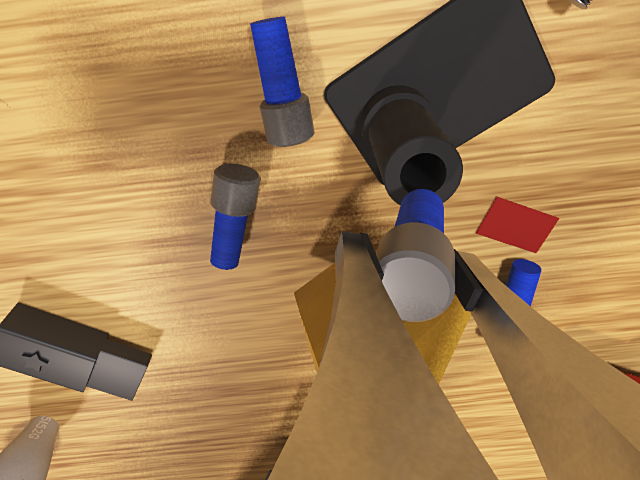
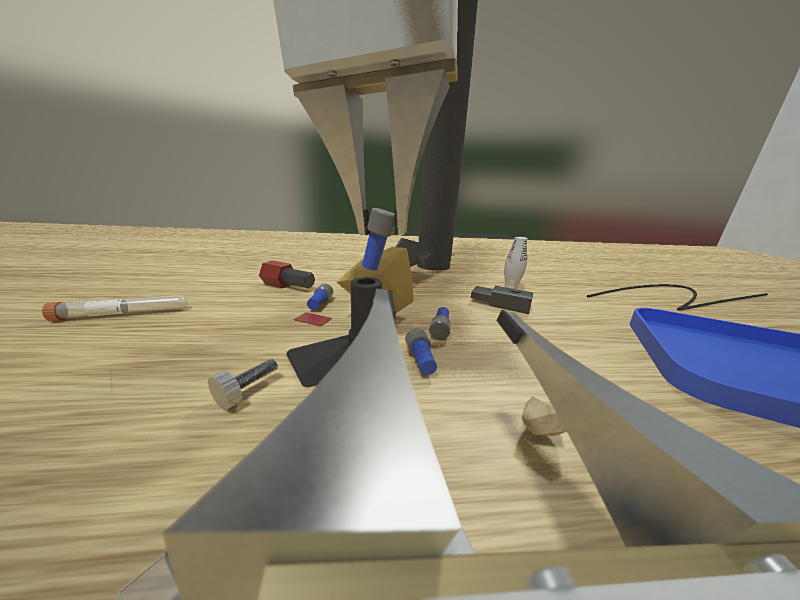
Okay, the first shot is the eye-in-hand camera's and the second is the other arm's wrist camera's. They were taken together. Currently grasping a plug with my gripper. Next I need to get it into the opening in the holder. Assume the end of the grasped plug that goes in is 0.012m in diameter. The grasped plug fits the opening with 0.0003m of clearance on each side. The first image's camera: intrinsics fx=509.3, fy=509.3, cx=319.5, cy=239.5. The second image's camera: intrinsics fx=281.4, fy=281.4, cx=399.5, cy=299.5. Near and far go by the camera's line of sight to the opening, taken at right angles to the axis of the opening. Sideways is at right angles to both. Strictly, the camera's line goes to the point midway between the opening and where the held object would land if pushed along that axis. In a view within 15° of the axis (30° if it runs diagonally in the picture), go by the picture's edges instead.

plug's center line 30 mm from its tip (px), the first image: (413, 267)
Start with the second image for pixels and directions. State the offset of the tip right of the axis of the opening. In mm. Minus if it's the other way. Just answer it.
2.1
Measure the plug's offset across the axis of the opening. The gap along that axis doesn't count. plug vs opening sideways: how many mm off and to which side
2.1 mm, right
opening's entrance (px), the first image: (423, 175)
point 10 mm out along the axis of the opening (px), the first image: (431, 190)
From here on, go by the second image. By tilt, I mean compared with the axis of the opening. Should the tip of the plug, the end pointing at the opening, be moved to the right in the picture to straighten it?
Yes
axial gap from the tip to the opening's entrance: 8.5 mm
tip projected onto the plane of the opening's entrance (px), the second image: (369, 279)
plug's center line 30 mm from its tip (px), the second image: (381, 224)
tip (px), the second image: (369, 267)
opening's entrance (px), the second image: (366, 281)
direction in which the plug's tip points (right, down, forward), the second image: [-0.30, 0.88, 0.37]
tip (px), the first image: (421, 208)
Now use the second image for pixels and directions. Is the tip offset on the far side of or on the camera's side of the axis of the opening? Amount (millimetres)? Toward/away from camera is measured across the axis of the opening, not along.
far side, 5.8 mm
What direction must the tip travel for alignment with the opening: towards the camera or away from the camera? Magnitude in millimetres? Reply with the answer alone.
towards, 5.8 mm
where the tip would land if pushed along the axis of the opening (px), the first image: (415, 195)
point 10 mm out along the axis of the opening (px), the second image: (366, 267)
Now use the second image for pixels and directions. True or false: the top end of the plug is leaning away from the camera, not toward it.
False
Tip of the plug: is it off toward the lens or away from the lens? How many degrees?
Away from the lens, 2.4°
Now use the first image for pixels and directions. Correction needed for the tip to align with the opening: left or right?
right
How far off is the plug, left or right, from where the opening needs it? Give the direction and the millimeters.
4.1 mm left
